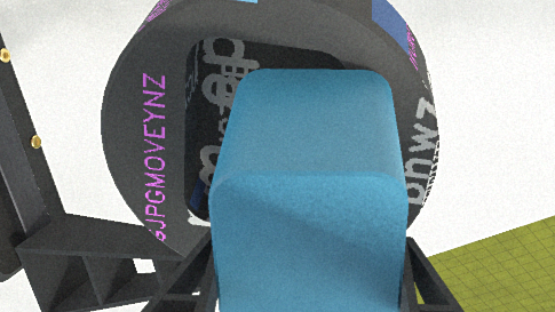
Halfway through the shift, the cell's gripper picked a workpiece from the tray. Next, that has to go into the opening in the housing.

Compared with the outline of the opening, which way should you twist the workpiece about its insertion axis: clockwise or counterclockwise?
Twist it clockwise.

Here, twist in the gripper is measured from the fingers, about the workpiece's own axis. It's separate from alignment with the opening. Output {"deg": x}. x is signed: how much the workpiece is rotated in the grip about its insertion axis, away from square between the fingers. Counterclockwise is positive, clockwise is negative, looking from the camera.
{"deg": 2}

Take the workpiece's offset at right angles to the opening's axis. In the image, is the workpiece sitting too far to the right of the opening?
Yes

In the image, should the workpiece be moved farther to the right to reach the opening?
No

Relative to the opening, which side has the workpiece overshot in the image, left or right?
Right

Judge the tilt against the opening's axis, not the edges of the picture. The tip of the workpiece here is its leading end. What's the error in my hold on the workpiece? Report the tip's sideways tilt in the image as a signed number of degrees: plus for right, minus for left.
-2°

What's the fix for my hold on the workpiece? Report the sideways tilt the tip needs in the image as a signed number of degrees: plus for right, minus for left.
2°

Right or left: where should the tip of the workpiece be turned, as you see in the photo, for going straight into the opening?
right

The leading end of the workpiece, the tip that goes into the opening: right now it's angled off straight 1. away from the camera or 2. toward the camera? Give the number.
1

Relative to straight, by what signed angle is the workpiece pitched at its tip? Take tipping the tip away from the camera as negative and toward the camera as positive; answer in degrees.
-2°

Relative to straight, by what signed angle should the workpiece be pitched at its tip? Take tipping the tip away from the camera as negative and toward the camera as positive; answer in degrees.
+2°

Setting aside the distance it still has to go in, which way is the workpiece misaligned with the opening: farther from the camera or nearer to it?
Farther

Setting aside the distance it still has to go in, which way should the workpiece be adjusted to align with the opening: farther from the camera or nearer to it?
Nearer
